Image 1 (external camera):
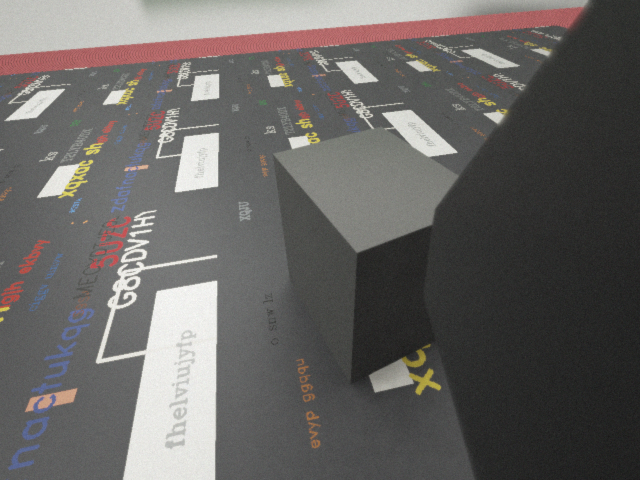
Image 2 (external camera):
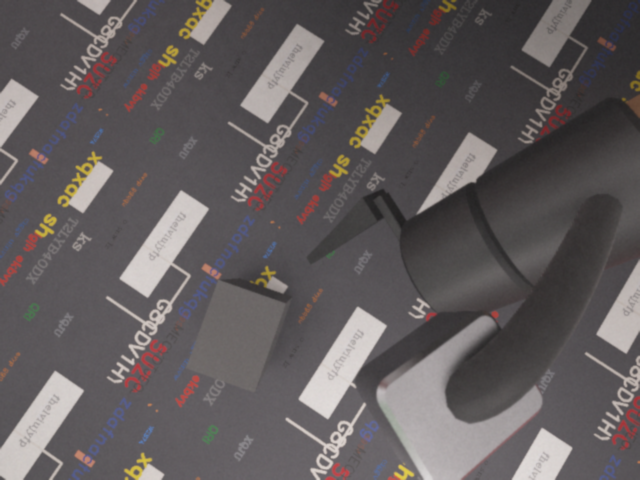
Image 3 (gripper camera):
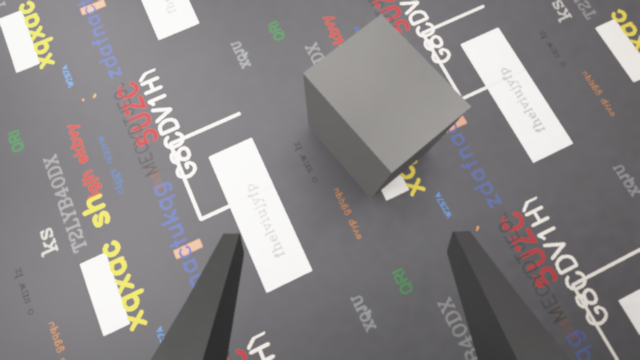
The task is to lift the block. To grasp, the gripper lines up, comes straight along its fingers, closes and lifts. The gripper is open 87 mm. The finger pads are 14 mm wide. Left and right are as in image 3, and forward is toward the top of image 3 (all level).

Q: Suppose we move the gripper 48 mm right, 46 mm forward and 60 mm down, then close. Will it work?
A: No

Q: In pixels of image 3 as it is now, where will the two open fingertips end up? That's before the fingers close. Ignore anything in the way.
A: (346, 170) and (491, 168)
